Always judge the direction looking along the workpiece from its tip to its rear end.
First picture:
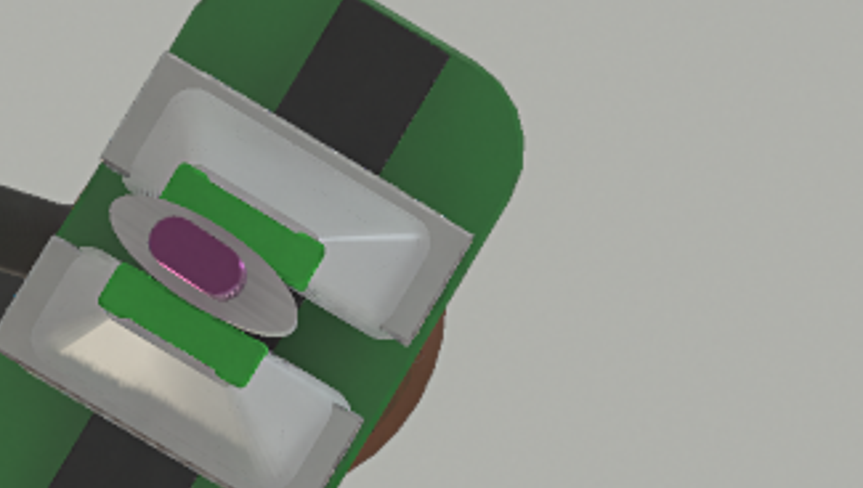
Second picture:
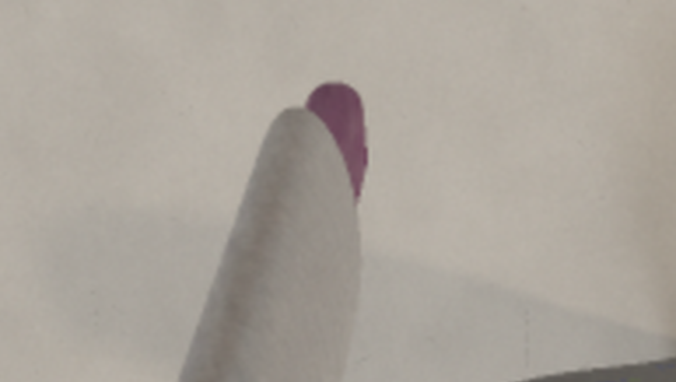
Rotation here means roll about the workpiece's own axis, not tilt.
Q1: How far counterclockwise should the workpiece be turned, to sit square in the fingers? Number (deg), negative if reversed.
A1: 2.6
